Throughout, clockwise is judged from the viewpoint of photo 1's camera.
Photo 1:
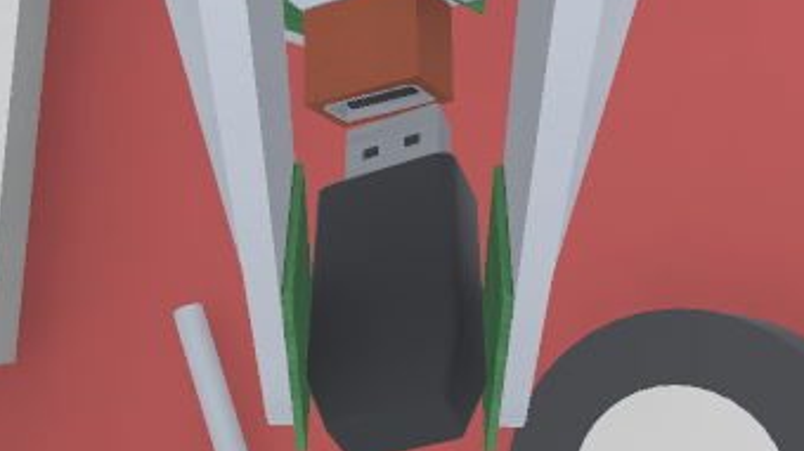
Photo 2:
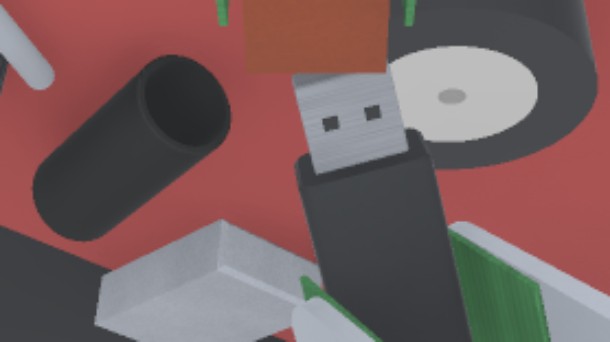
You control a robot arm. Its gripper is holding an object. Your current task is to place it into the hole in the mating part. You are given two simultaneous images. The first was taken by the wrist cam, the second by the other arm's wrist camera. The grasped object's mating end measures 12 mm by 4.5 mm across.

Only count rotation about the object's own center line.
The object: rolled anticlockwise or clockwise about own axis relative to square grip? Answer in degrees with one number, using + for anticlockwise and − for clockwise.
23
